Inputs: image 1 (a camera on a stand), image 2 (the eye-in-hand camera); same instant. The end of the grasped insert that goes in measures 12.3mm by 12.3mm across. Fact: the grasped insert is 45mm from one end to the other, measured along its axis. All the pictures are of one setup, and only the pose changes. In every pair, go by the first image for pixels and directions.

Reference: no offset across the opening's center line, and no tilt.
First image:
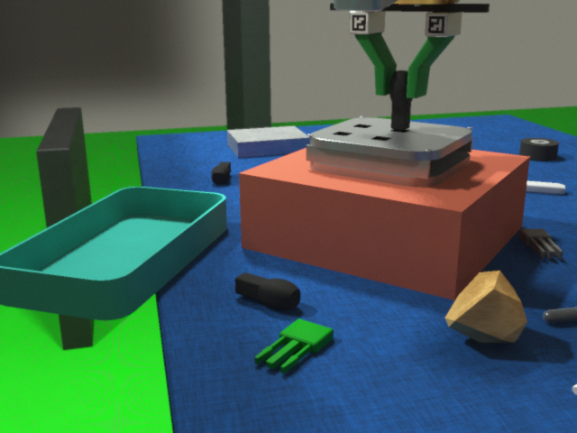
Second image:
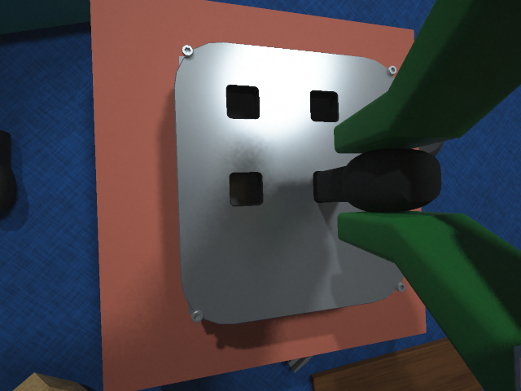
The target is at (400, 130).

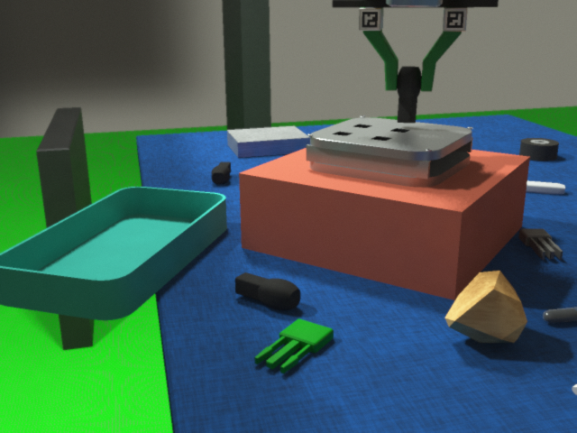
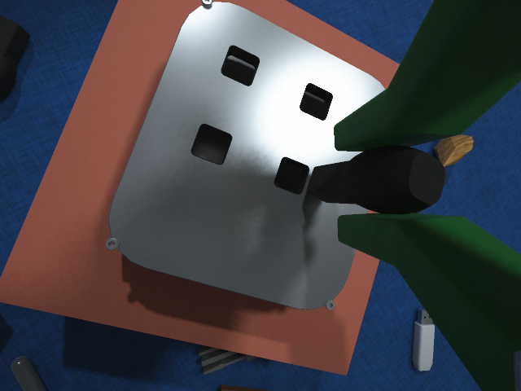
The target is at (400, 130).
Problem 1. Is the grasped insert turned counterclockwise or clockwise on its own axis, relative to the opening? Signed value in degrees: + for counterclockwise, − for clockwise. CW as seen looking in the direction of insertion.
-1.1
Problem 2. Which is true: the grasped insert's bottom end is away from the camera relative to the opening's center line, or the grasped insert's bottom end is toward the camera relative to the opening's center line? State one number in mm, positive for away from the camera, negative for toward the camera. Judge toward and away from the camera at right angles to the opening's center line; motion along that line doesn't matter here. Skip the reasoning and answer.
10.8
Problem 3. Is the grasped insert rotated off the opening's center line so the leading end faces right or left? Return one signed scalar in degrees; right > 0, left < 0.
-1.5

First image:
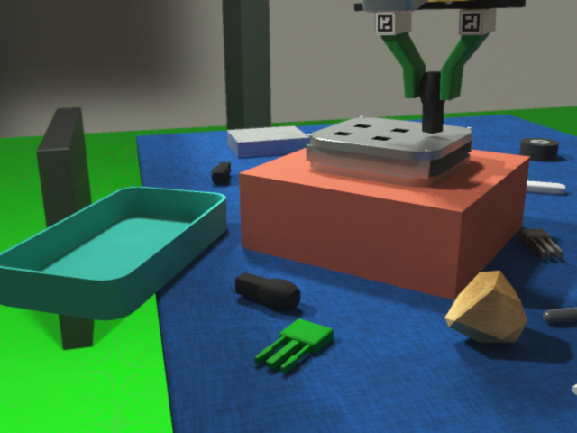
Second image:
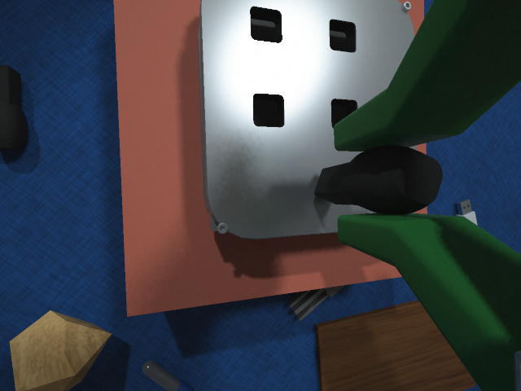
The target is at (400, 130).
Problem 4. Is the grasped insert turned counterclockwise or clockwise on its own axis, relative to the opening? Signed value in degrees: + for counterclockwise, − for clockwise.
-23.1
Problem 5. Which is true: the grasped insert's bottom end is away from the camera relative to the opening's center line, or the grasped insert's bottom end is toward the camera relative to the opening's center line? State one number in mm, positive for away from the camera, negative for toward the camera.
-21.9
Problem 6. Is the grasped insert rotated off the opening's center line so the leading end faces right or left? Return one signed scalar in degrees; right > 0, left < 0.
2.2

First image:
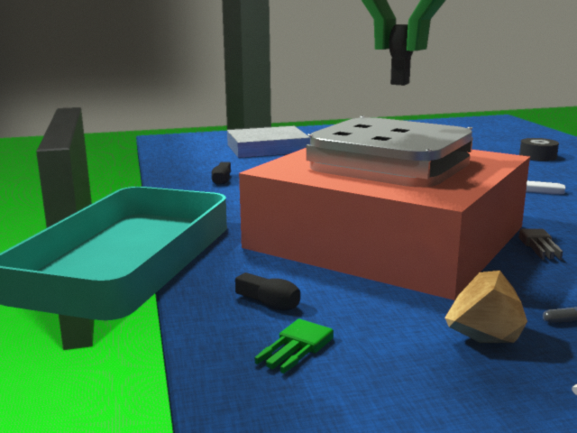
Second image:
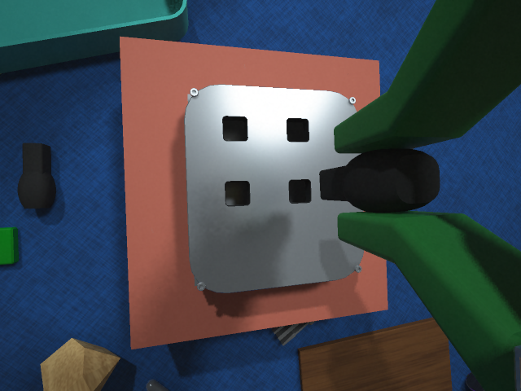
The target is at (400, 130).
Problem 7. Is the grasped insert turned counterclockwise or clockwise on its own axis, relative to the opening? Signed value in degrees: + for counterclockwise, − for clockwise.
1.3
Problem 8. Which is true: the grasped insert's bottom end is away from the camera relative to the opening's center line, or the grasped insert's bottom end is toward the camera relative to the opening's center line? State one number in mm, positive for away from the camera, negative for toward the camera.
0.6
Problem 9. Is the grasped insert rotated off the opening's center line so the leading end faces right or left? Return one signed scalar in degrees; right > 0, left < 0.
0.0
